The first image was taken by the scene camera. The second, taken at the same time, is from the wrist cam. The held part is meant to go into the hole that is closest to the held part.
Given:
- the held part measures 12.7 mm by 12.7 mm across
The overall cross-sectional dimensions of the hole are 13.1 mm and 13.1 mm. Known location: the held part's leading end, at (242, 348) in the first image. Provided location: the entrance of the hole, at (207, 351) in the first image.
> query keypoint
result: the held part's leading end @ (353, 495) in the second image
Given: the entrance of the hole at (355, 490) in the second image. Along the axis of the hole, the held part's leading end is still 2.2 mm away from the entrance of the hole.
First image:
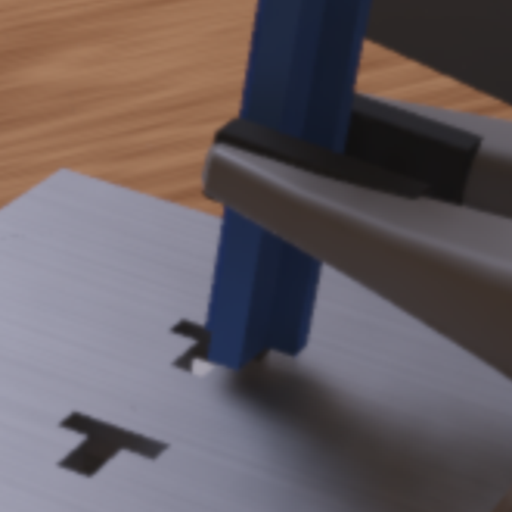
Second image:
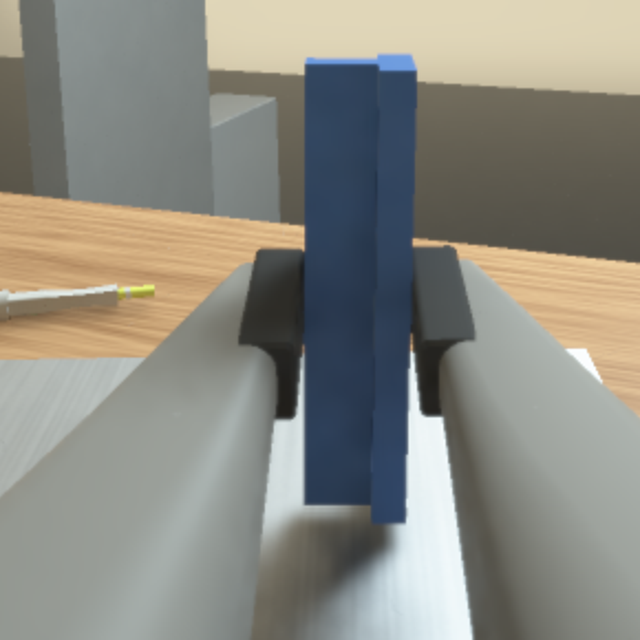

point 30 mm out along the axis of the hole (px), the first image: (243, 132)
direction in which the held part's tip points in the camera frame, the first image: [-0.10, 0.85, 0.52]
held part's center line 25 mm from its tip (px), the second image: (356, 311)
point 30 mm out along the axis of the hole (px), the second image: (352, 277)
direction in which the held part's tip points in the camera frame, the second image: [-0.02, 0.98, 0.21]
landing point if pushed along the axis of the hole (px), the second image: (354, 510)
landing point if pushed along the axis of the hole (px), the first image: (240, 363)

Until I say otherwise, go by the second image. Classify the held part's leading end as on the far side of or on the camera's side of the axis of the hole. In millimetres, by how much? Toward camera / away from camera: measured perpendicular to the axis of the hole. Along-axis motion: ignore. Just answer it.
4.8 mm to the camera's side

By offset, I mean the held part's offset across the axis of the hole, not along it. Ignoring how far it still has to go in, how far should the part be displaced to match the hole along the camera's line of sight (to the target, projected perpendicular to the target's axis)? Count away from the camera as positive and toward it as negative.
+4.8 mm

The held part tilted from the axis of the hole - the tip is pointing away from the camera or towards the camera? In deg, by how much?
1 degree towards

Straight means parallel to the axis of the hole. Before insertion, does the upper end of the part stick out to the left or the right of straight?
right
